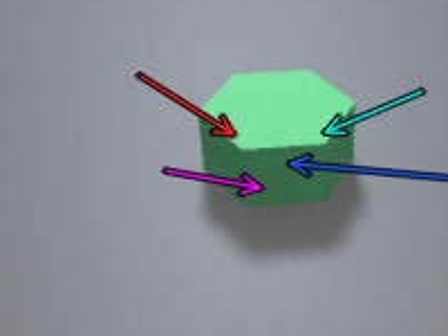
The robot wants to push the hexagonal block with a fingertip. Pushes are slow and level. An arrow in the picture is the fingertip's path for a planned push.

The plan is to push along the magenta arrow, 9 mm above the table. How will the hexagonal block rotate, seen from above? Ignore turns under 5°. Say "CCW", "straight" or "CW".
CCW
